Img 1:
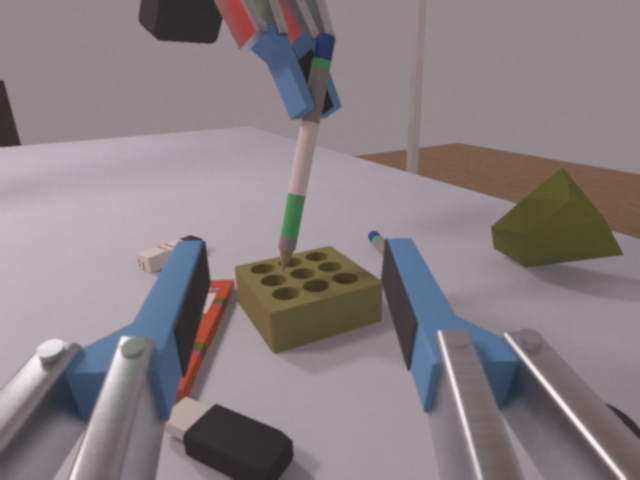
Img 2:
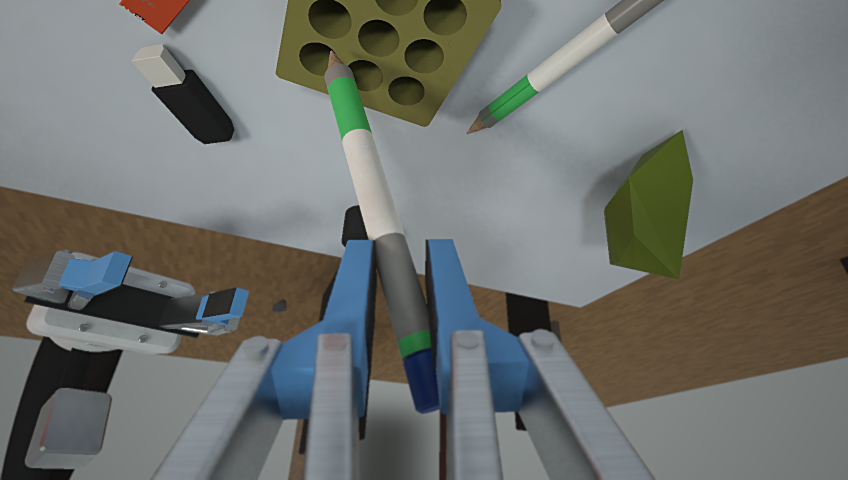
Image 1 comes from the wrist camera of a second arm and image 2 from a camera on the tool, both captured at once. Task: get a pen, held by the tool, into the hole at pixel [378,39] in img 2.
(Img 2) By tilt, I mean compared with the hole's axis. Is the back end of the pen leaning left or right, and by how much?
Right, 18°
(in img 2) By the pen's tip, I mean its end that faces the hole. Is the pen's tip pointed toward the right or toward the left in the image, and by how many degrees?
Toward the left, 18°
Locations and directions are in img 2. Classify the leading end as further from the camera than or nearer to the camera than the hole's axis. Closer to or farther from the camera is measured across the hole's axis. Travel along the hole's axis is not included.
Further
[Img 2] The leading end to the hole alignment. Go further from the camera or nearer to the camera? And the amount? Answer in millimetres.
Nearer, 5 mm
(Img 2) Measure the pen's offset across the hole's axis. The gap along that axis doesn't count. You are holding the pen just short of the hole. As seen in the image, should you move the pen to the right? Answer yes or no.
Yes
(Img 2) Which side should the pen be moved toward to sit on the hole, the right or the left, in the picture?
right
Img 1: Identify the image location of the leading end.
(282,271)
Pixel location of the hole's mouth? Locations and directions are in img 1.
(302,273)
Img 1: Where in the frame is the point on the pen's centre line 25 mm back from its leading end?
(290,230)
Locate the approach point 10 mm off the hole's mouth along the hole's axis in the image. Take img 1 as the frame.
(302,259)
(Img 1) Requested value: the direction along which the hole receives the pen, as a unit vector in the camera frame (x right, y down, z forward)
[0.03, 0.93, 0.36]
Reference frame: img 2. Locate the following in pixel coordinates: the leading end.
(331,51)
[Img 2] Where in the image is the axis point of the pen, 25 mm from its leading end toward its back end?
(344,95)
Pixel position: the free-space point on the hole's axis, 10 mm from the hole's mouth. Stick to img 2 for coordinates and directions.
(376,55)
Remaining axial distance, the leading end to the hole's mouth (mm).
8 mm
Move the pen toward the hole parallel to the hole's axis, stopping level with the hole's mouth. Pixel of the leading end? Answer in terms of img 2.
(334,38)
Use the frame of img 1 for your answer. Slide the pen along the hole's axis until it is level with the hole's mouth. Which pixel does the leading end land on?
(283,283)
